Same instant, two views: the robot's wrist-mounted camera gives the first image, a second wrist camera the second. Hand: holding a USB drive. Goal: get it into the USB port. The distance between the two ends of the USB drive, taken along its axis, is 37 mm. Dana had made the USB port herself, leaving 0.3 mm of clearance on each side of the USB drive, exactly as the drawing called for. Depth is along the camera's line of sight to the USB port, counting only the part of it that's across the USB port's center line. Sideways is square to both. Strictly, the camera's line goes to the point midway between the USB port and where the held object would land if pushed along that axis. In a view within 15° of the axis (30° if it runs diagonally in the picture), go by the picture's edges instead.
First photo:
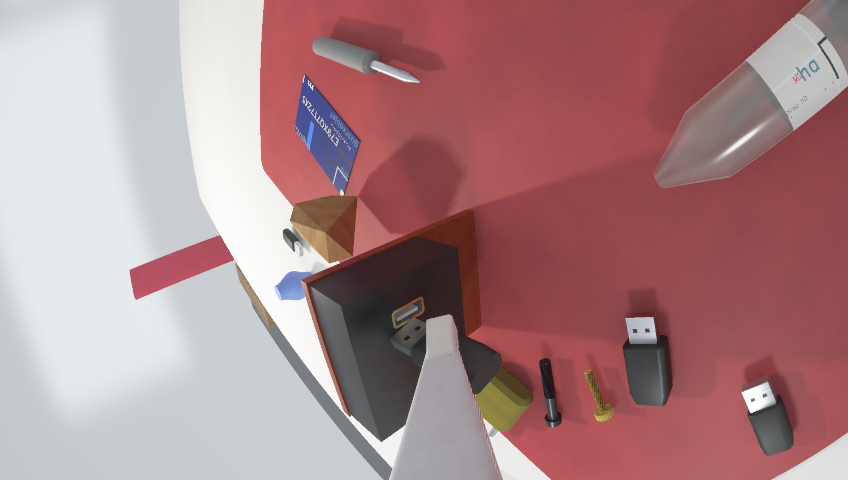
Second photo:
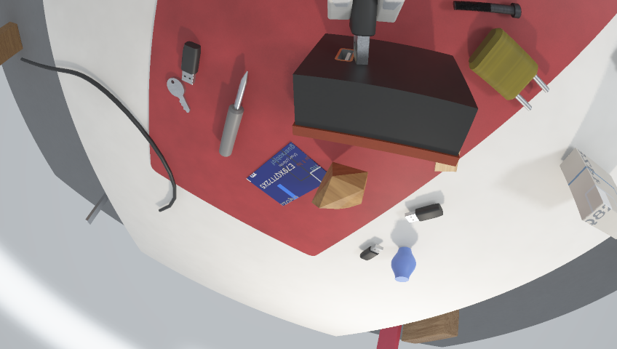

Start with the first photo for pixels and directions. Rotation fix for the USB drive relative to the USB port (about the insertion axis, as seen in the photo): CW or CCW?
CW

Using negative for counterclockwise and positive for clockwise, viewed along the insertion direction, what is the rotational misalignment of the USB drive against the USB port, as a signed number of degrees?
-13°

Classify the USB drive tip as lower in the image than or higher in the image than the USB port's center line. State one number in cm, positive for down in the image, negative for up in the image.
0.7

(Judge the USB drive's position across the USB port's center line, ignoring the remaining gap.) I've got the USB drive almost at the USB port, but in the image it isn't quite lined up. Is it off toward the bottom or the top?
bottom

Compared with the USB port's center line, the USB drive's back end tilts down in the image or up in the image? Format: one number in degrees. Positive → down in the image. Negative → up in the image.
-1

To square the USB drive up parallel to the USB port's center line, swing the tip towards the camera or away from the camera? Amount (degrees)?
Towards, 1 degree
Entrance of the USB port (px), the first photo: (408, 312)
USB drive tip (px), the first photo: (403, 332)
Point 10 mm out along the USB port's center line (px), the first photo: (428, 322)
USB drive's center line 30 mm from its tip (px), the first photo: (468, 364)
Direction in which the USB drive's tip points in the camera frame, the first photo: [-0.68, -0.15, 0.72]
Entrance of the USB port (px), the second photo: (345, 54)
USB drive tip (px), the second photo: (360, 59)
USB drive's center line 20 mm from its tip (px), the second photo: (362, 10)
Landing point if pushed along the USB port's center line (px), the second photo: (360, 59)
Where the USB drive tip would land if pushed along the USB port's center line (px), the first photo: (403, 331)
